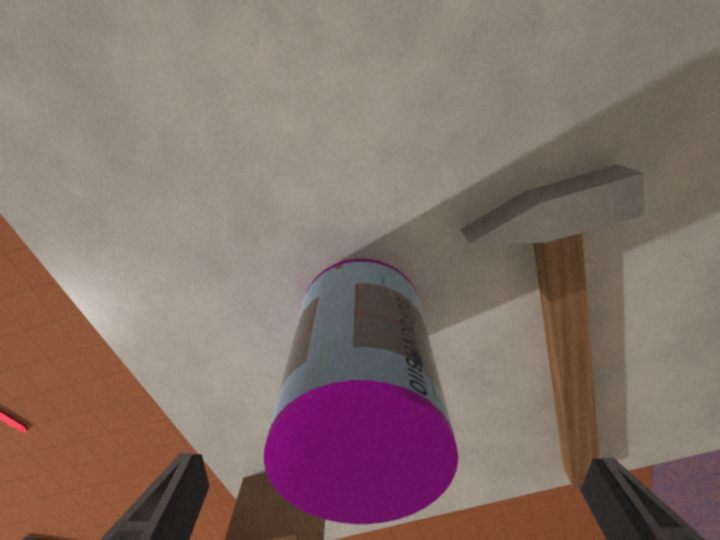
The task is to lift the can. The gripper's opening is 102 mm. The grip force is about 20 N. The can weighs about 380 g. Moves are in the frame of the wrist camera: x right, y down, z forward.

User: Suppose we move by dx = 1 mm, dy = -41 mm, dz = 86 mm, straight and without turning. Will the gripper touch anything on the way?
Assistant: No.

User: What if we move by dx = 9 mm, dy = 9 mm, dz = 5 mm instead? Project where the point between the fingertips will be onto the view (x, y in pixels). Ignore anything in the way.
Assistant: (427, 495)

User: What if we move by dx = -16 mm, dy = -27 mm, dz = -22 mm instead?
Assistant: (329, 398)

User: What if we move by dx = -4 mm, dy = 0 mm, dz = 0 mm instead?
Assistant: (381, 471)
